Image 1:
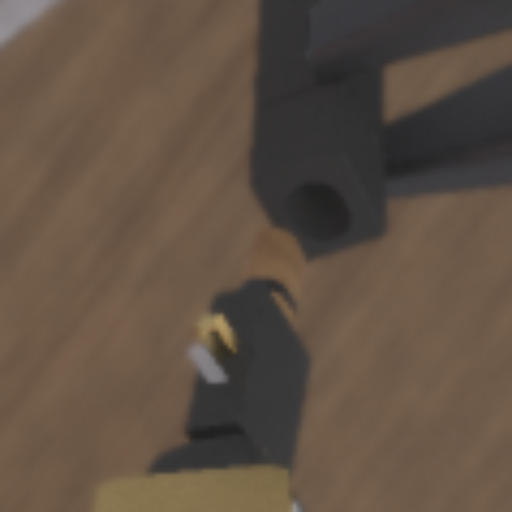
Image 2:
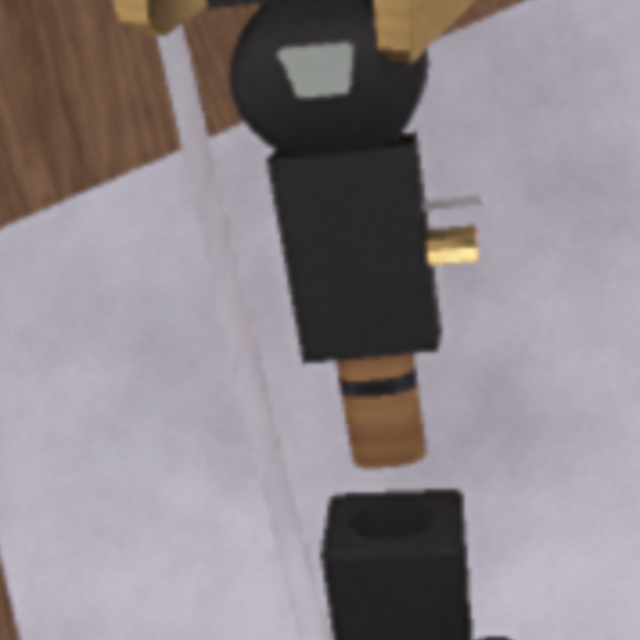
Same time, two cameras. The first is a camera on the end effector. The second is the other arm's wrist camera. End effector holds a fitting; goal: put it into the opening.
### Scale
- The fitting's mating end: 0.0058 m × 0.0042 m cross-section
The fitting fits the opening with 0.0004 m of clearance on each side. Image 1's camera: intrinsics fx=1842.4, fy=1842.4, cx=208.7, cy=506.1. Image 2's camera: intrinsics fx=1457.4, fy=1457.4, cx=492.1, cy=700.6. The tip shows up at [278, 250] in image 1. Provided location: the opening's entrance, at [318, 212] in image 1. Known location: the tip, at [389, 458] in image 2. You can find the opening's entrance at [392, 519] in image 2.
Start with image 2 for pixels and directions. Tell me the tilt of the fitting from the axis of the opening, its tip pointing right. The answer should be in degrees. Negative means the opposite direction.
+2.3

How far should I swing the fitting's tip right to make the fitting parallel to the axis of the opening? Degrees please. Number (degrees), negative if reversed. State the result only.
-2.3

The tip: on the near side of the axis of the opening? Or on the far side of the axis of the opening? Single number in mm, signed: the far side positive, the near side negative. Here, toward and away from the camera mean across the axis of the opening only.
+4

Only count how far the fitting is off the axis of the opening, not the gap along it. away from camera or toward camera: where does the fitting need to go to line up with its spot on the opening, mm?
toward camera, 4 mm

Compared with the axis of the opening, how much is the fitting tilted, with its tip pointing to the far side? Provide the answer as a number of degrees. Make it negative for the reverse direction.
-9.1
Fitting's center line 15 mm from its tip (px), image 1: [251, 388]
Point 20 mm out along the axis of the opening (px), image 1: [315, 377]
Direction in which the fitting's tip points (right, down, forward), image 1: [0.16, -0.82, 0.55]
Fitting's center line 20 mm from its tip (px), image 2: [348, 185]
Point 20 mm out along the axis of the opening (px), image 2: [364, 264]
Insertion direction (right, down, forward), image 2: [0.05, 0.77, 0.64]
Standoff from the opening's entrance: 3 mm
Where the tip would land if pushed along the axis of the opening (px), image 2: [393, 493]
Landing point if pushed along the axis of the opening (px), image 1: [279, 226]

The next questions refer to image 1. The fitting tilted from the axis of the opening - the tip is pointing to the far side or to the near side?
Near side

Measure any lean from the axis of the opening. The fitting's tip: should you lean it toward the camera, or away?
away
